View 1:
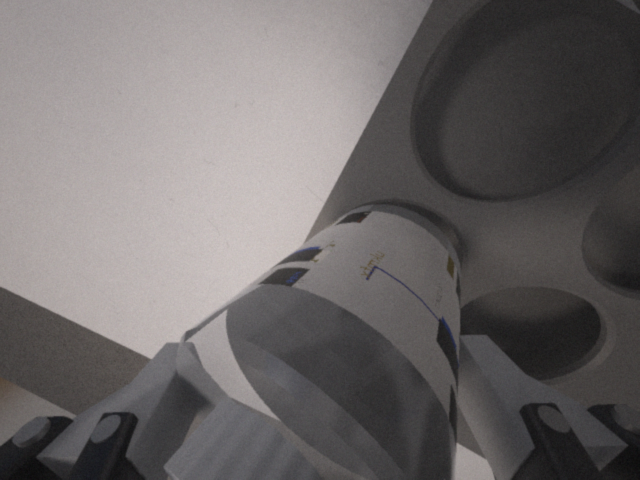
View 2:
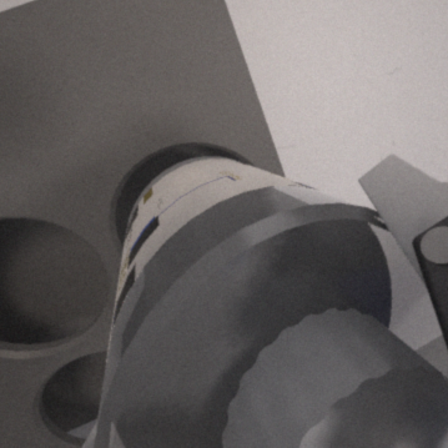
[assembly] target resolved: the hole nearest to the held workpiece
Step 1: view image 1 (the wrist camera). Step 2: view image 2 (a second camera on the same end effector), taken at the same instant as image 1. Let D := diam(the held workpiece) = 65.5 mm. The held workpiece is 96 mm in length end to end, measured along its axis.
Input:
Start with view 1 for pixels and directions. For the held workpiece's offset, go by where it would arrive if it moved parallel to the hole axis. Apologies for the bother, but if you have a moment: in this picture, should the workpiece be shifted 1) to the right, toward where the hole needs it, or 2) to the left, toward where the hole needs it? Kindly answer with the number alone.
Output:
1

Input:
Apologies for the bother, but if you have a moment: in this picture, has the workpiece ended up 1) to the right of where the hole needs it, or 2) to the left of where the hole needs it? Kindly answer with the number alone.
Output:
2

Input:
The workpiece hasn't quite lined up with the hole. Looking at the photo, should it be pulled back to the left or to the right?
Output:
It should be pulled back to the right.

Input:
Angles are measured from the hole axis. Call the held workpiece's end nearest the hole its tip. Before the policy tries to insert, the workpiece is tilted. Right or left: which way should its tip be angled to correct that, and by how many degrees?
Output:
Left, 15.1 degrees

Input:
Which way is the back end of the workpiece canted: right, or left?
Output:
It's canted left.

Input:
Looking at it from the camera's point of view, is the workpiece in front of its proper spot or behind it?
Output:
front

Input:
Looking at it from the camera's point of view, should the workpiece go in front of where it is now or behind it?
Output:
behind

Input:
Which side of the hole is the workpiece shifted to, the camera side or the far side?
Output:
The camera side, 4.6 mm.

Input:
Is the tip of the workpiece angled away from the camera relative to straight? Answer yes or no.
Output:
yes

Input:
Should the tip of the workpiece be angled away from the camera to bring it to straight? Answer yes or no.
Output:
no
